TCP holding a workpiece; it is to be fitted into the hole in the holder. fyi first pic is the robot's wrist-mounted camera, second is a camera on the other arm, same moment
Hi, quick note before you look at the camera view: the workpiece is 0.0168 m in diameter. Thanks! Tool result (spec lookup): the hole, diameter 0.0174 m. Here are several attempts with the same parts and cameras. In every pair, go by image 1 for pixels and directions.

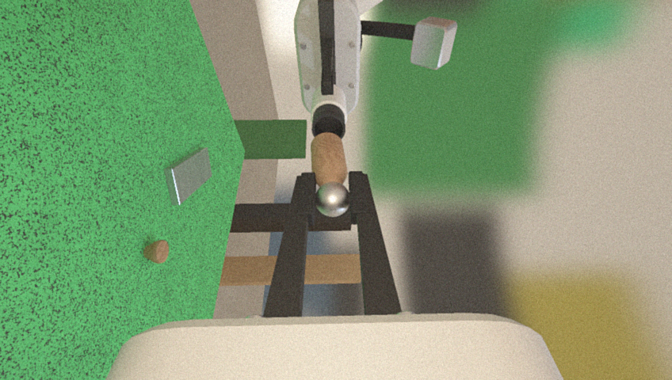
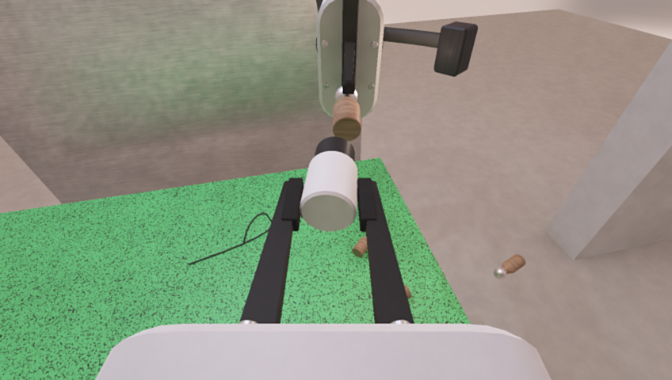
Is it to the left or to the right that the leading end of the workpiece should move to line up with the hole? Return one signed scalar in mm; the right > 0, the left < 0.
1

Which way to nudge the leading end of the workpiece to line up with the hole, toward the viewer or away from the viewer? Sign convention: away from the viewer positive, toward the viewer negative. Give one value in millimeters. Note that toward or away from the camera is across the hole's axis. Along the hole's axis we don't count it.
5

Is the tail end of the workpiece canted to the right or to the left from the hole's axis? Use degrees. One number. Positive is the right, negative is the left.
4

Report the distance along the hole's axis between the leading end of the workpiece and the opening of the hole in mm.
26 mm

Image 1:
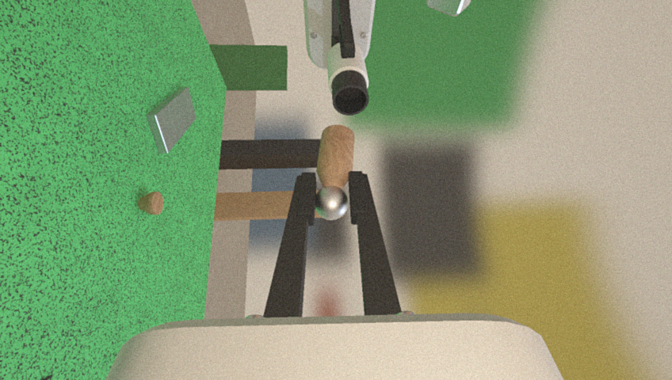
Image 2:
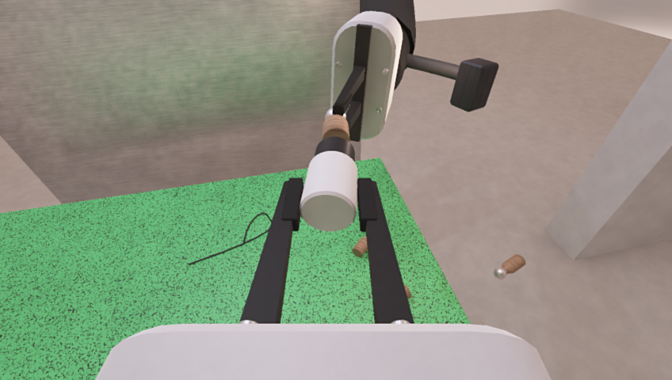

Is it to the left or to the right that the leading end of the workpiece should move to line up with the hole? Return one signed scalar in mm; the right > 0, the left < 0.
9

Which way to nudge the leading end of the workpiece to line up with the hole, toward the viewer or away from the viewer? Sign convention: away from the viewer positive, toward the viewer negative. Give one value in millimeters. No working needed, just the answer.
0

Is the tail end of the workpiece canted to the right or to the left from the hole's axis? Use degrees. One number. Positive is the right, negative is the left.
-8

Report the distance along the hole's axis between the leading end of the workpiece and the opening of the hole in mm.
26 mm

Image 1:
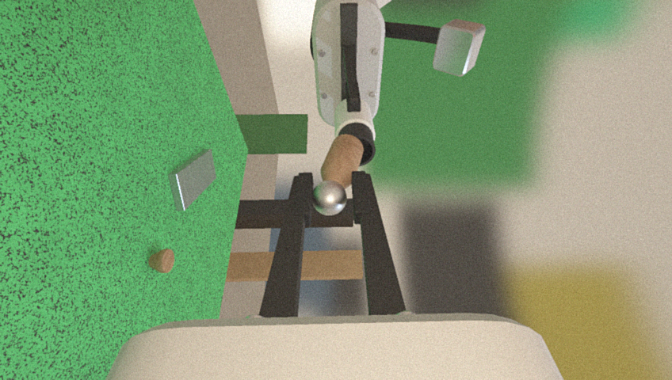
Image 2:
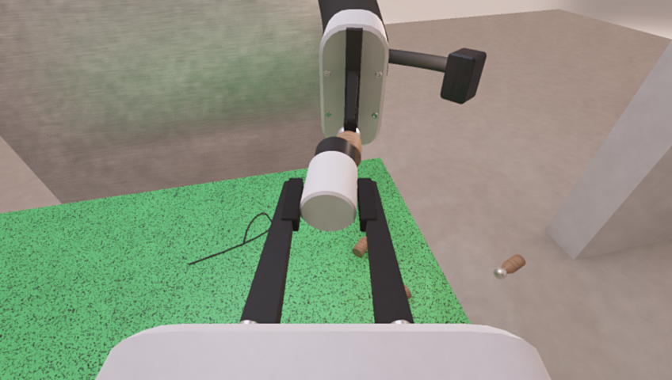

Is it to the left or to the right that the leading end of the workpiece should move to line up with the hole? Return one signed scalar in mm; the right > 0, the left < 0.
5

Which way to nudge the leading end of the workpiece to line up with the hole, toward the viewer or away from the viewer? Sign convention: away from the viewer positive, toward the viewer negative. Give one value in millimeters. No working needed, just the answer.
6

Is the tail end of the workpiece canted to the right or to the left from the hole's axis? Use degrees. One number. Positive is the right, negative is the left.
-14

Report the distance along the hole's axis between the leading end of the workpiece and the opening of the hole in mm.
4 mm

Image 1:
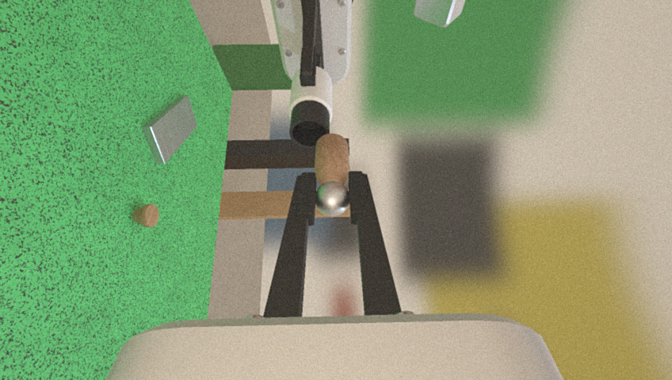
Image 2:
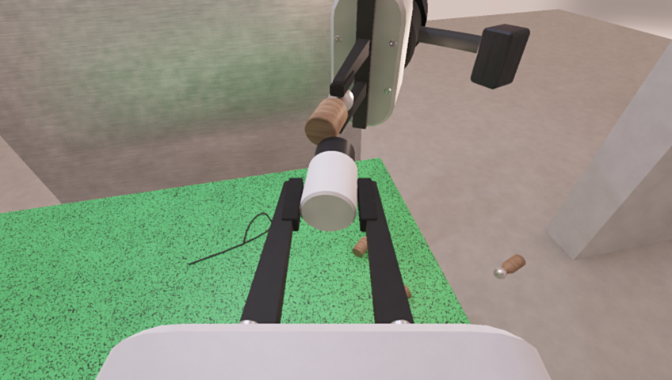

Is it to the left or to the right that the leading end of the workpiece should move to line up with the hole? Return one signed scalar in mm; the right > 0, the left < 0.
-12

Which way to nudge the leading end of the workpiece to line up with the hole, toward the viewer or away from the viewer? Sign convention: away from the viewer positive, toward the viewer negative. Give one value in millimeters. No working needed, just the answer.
-7

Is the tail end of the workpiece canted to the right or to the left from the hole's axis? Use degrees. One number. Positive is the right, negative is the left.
-1

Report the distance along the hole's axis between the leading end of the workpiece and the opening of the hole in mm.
2 mm

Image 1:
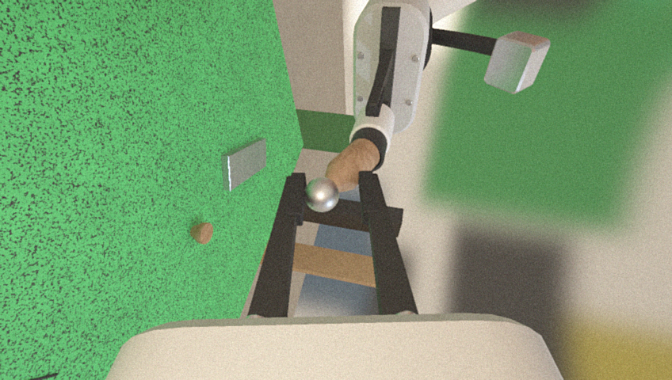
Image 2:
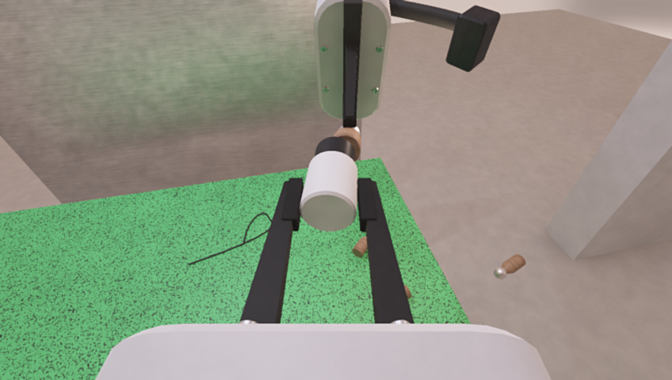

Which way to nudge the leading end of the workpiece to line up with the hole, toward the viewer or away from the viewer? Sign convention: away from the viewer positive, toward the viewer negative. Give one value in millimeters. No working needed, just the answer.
5

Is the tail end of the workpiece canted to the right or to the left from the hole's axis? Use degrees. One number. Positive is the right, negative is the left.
-19

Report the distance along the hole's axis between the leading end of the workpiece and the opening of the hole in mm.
3 mm
